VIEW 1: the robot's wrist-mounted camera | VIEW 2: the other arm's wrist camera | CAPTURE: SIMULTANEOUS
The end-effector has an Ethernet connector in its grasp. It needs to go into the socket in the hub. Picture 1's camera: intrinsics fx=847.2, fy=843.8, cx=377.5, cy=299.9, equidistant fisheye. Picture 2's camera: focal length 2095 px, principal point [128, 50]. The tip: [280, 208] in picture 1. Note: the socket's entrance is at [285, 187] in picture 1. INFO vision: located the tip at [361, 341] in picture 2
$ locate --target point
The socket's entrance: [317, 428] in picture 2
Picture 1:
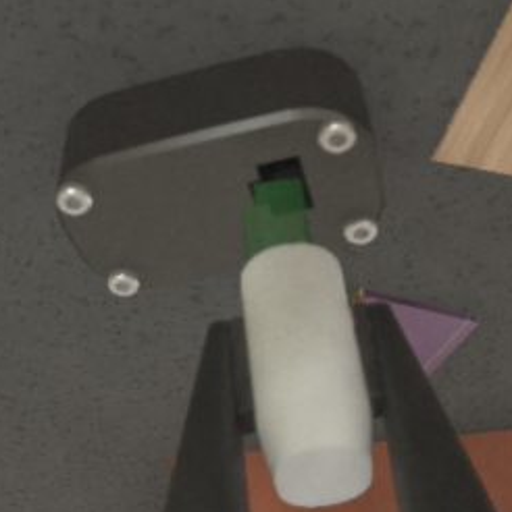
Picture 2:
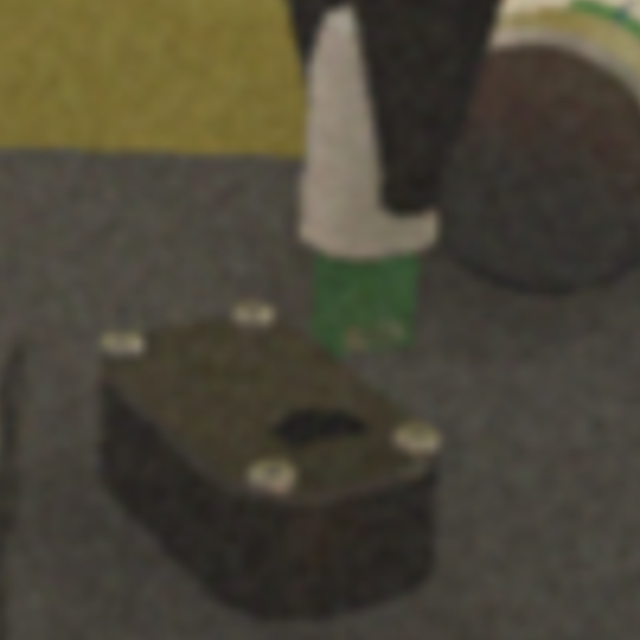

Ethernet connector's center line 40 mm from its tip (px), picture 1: [318, 445]
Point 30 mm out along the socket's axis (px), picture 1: [302, 336]
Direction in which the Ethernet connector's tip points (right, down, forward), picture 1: [-0.18, -0.76, 0.63]
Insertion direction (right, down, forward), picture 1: [-0.15, -0.77, 0.62]
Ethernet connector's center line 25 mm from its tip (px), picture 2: [373, 165]
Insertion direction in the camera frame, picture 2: [0.00, 0.96, 0.29]
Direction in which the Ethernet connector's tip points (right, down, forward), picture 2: [-0.03, 0.95, 0.32]
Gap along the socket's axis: 1.11 cm
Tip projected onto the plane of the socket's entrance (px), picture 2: [358, 418]
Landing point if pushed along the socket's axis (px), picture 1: [275, 158]

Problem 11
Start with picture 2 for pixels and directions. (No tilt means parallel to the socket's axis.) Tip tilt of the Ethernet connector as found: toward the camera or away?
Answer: As found, the tip is tilted 2° away from the camera.

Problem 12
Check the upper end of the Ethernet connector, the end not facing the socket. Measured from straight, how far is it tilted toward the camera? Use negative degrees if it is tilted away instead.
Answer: 2°

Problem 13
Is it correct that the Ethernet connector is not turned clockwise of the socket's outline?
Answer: No

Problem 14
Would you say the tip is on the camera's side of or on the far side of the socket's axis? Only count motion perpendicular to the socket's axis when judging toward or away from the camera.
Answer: Far side

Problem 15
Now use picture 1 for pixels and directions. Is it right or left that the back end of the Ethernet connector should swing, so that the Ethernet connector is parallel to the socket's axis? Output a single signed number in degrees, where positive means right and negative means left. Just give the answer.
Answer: -2

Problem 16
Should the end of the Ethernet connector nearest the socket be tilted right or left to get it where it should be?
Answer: right
